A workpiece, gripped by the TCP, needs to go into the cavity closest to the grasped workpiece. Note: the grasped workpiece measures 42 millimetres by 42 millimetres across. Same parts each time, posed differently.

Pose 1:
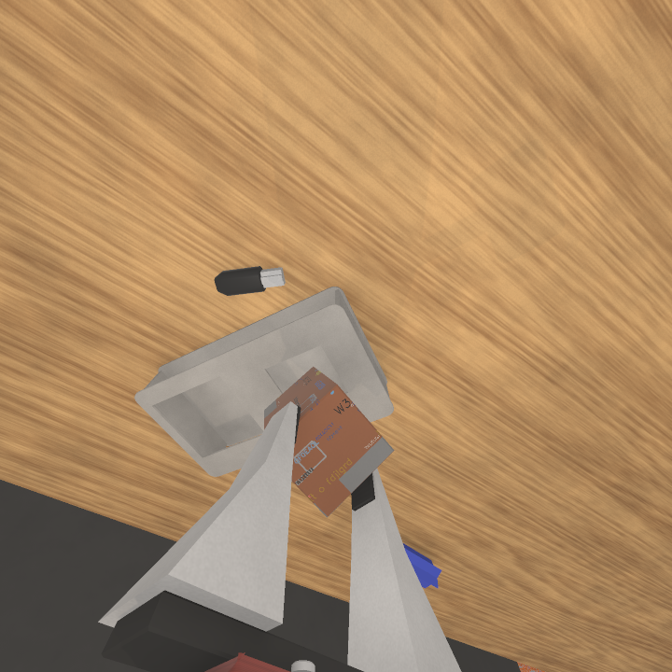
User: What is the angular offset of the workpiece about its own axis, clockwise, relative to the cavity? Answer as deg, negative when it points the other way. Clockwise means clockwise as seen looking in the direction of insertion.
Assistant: -12
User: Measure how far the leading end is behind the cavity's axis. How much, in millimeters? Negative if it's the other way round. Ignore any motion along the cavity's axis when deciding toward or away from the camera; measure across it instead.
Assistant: 5.0
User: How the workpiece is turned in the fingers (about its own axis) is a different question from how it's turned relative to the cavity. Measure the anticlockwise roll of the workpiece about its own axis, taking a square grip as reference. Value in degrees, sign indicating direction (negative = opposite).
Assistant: -9
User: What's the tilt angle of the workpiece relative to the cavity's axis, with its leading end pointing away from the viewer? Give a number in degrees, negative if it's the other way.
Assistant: 28
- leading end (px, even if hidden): (309, 410)
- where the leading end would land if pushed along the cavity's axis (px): (312, 387)
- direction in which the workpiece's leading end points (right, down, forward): [-0.22, -0.02, 0.98]

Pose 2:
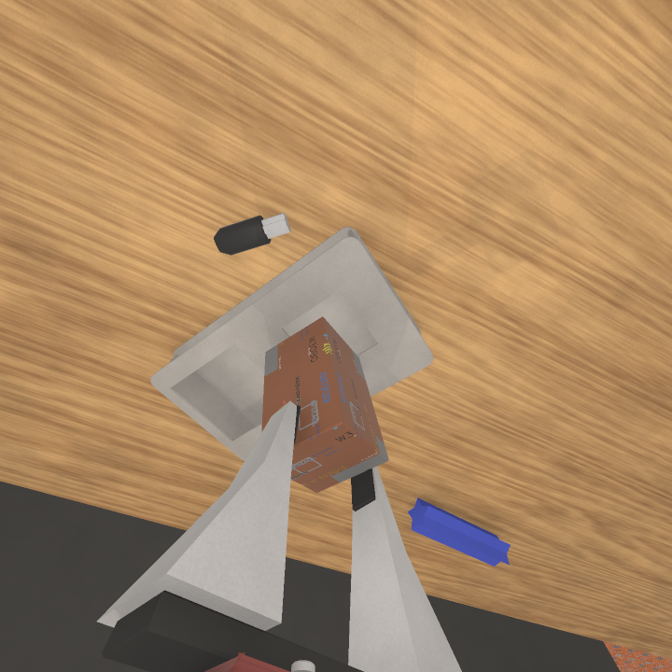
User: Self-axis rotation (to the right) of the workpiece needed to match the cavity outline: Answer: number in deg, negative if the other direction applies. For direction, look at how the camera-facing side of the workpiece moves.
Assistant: -1
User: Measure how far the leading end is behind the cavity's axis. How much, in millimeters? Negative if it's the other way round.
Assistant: 7.5
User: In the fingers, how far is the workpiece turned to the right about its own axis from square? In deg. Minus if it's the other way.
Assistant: 11
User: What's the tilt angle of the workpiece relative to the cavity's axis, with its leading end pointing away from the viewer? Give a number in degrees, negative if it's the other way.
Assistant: -11
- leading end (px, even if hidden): (313, 354)
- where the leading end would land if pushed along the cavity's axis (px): (315, 345)
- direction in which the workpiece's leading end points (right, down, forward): [-0.14, -0.63, 0.77]

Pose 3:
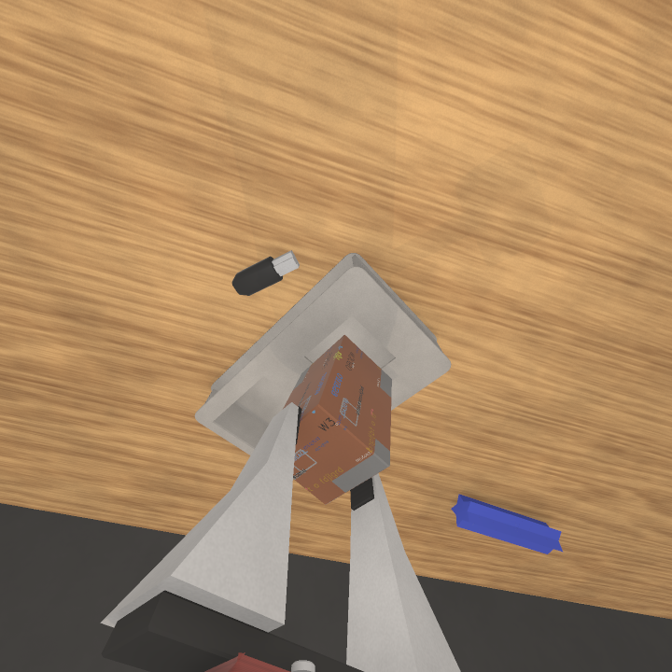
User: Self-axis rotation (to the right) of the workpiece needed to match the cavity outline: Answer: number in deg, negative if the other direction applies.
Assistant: 3
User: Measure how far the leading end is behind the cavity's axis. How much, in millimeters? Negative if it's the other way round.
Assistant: 3.8
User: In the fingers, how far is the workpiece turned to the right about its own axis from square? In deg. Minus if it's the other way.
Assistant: -4
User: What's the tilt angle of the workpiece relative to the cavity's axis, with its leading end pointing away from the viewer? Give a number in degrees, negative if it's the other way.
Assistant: 4
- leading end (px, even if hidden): (345, 375)
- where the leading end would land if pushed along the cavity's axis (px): (345, 362)
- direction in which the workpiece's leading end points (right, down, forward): [0.17, -0.40, 0.90]

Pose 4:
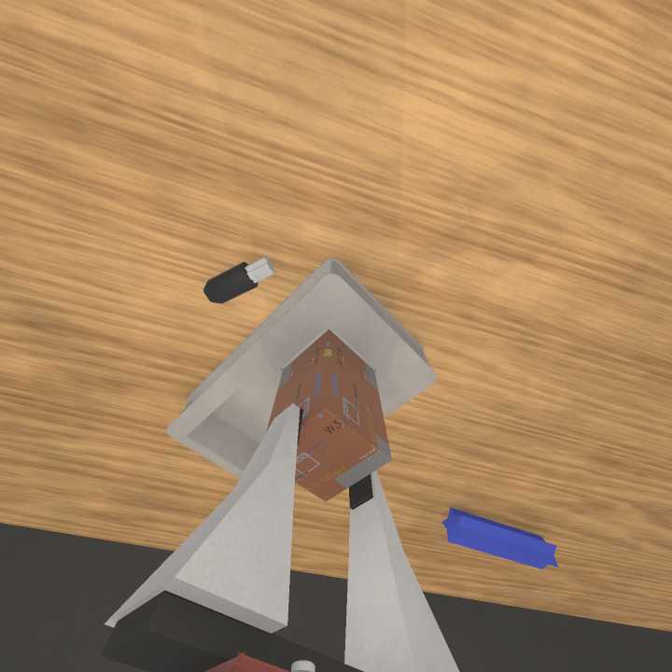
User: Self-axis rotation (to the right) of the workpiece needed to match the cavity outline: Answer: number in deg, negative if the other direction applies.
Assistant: 0
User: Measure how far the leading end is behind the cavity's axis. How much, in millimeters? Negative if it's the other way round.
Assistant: 0.0
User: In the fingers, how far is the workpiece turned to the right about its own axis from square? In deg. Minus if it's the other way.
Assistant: 0
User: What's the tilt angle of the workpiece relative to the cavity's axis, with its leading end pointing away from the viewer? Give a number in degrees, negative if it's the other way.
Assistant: 0
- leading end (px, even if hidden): (328, 369)
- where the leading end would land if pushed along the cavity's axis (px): (328, 369)
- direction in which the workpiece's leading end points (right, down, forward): [0.00, -0.47, 0.89]

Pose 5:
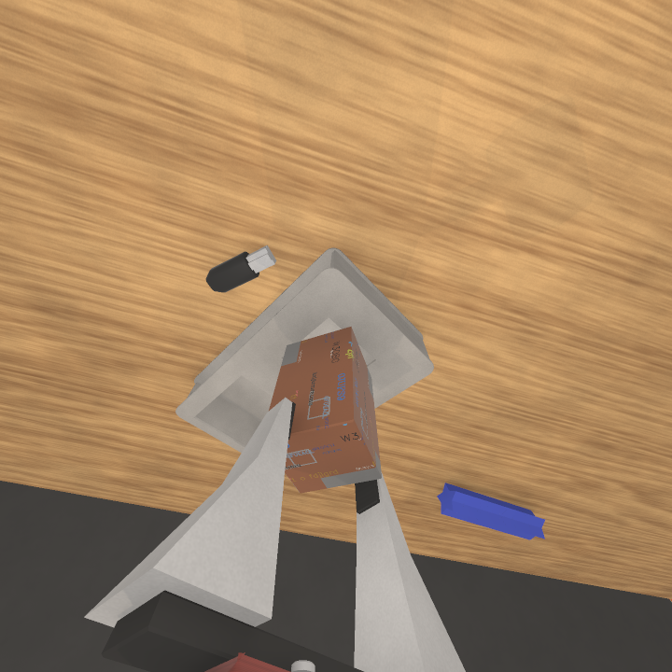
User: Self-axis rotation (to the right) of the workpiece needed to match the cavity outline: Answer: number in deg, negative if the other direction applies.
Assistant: -24
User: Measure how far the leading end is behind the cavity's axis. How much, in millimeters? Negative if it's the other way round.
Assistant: -4.5
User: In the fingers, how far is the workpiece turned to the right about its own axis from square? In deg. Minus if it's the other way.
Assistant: 24
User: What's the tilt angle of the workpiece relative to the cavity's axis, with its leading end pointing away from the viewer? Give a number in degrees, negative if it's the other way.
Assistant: 0
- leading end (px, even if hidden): (330, 361)
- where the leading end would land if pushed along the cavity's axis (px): (331, 353)
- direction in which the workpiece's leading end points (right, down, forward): [0.03, -0.55, 0.84]

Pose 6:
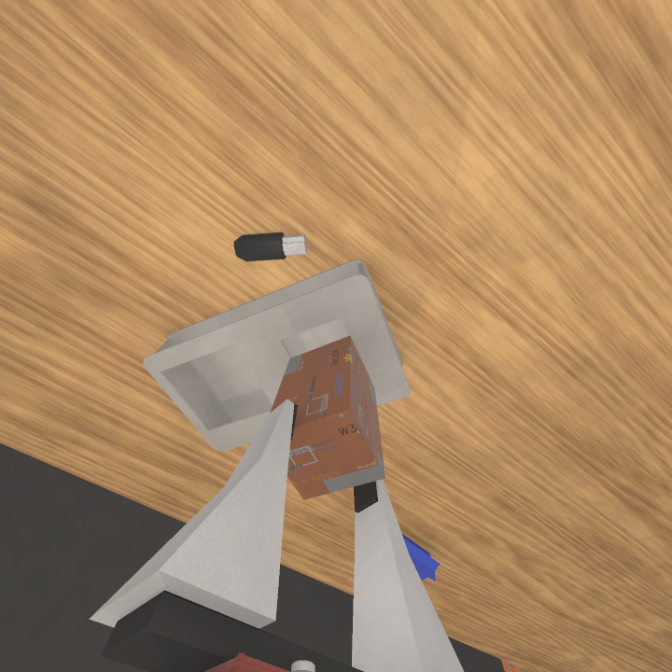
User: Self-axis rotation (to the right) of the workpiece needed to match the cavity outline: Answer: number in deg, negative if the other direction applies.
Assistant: 1
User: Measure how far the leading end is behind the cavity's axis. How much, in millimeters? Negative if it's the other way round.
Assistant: 1.1
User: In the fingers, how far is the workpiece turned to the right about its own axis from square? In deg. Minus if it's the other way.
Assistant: 20
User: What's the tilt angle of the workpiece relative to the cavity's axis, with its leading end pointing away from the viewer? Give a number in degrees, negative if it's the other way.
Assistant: 3
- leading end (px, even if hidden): (333, 373)
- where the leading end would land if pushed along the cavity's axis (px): (334, 358)
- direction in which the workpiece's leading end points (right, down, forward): [0.05, -0.43, 0.90]

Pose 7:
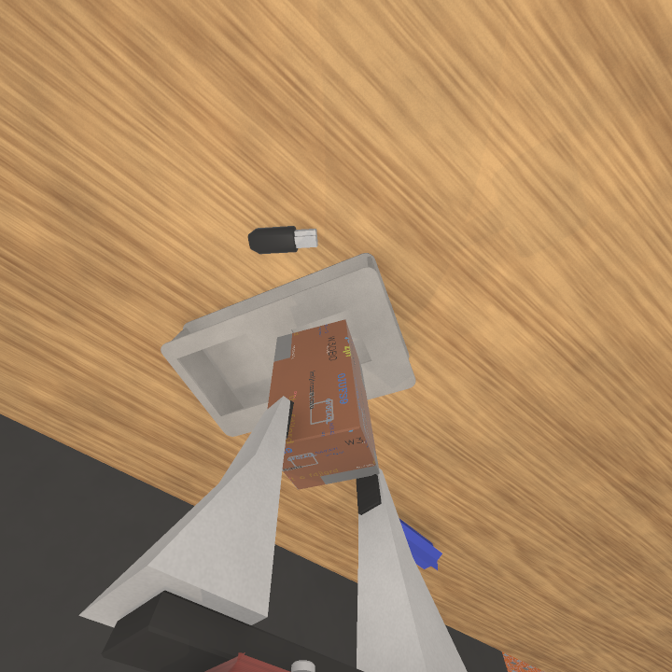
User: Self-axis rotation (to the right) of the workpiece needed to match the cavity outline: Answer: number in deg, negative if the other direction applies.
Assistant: -7
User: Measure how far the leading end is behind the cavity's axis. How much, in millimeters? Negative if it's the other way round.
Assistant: -12.1
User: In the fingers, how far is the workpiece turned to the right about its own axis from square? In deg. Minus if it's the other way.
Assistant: 29
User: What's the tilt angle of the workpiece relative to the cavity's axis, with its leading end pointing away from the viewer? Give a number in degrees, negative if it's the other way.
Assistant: -10
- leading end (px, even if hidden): (321, 352)
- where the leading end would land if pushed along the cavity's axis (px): (325, 330)
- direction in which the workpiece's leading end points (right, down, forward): [-0.06, -0.64, 0.77]
